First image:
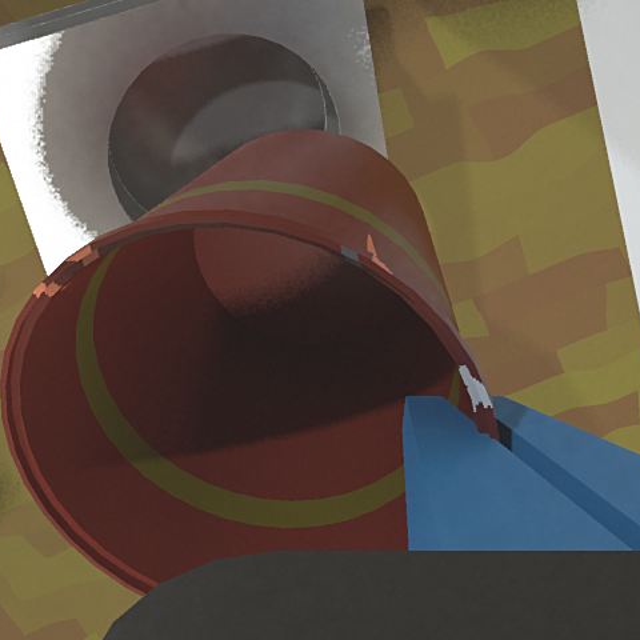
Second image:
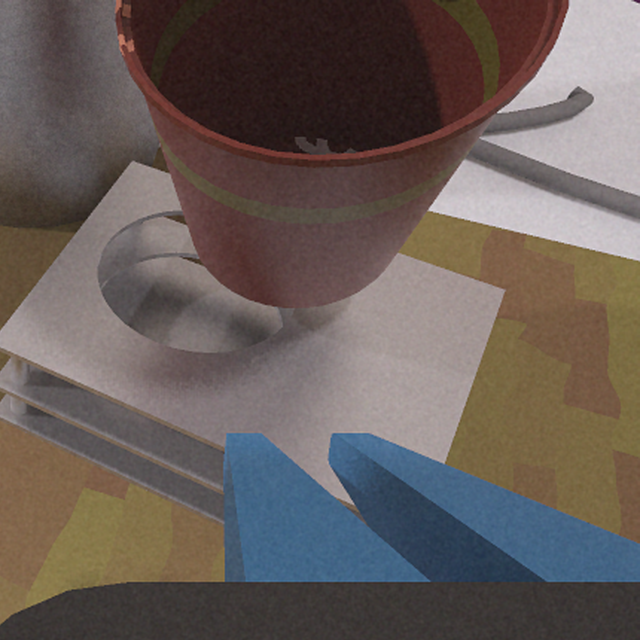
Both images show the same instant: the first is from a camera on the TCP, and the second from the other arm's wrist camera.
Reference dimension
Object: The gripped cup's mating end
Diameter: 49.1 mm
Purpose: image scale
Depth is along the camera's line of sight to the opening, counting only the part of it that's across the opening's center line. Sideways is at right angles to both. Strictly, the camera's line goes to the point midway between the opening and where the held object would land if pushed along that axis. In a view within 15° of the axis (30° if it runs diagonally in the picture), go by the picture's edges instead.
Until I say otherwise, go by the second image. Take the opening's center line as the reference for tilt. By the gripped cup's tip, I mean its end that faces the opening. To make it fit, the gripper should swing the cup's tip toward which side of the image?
Left
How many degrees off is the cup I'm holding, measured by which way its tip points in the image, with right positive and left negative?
6°
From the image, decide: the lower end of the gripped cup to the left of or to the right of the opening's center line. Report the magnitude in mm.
19.0 mm right
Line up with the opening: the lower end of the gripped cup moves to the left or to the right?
left
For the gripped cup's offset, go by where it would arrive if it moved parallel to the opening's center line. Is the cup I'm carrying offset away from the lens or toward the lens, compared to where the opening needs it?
It's offset away from the lens.
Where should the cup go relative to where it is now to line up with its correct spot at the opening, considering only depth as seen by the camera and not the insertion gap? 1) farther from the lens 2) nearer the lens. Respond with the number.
2
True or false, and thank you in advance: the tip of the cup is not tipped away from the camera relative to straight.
False
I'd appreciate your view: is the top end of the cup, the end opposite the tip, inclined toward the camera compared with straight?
Yes
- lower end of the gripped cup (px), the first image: (304, 243)
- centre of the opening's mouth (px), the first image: (224, 153)
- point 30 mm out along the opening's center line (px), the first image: (240, 201)
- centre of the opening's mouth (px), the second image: (196, 276)
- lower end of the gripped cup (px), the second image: (293, 218)
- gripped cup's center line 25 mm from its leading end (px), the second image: (303, 156)
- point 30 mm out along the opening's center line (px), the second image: (217, 186)
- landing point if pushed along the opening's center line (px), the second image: (275, 273)
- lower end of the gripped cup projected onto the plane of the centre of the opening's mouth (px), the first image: (289, 211)
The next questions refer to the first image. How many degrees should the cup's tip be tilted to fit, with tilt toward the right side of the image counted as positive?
-18°
